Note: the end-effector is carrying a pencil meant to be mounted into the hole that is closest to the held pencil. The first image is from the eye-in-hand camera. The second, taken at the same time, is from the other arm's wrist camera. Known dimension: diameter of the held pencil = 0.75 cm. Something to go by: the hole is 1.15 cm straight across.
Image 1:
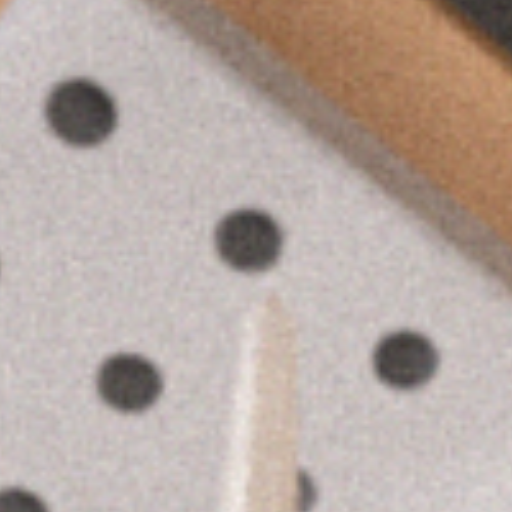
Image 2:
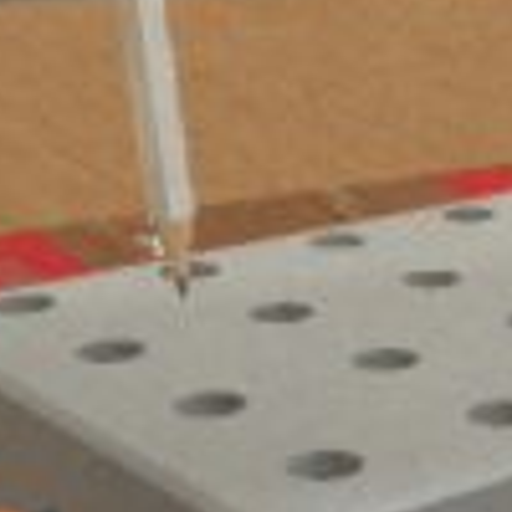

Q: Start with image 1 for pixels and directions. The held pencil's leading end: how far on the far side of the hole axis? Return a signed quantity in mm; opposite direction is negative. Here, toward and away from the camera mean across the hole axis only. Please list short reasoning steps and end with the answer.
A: Image 1: leading end at [272, 297], hole at [249, 241]
Image 2: leading end at [183, 296], hole at [210, 404]
Let g be the gap along the axis, d the offset away from image 1's camera, and s the offset to the right in image 1
s ≈ 5.6 mm
In image 1 it looks 7.3 mm out along the axis: 0.35 g + 0.94 d - 0.03 s = 7.3
In image 2 it looks 17.3 mm out along the axis: 0.94 g + 0.28 d + 0.21 s = 17.3
Solving: g = 16.6 mm, d = 1.8 mm
=> +1.8

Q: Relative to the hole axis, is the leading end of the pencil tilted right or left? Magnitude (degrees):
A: 2° left

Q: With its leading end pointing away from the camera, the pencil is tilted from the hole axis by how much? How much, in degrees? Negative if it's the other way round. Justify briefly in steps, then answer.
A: If it were straight, the pencil would be seen about 22° from end-on
It's seen about 16° from end-on
Its tail end leans 22 - 16 = 6° toward the camera, so its leading end points away from the camera
=> +6

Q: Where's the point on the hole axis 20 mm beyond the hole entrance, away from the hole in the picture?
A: [236, 286]

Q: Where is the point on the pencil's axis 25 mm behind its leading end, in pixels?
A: [269, 349]

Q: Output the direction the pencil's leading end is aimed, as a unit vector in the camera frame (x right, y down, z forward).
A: [-0.09, -0.30, 0.95]

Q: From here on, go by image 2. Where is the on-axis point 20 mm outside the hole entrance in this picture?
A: [206, 284]

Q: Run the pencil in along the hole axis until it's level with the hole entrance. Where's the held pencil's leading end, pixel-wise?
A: [187, 395]

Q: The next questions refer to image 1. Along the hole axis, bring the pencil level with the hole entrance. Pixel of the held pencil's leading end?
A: [280, 259]

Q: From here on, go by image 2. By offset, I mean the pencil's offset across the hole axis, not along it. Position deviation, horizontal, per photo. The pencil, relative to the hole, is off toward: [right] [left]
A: Left

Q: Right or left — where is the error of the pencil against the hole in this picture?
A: Left

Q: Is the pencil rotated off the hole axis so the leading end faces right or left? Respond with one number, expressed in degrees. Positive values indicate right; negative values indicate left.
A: +5
